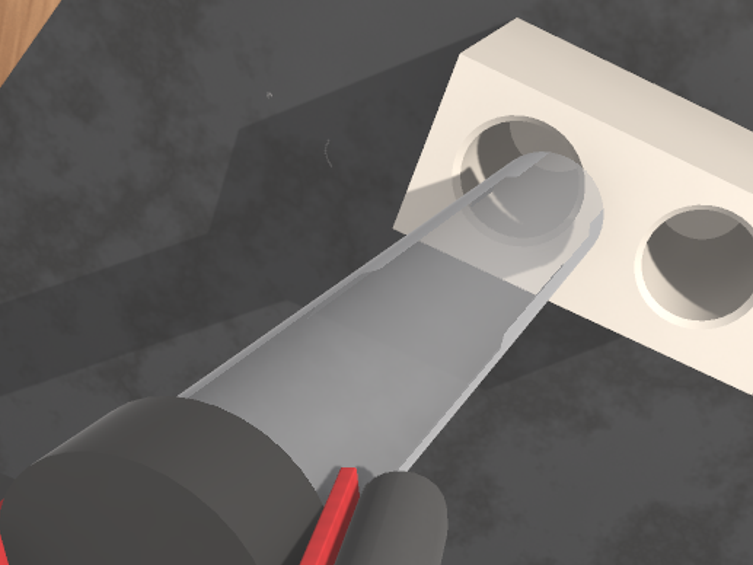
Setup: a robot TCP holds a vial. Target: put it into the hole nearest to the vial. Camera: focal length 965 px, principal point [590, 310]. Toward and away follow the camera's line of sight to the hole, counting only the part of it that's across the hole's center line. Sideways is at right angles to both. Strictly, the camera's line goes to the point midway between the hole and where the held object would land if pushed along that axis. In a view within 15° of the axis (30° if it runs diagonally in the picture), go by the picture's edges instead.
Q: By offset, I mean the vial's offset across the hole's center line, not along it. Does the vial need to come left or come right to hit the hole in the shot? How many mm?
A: Left, 8.4 mm
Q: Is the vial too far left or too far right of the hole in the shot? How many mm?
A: Right, 8.4 mm
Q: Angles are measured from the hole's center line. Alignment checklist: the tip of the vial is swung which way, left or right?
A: right
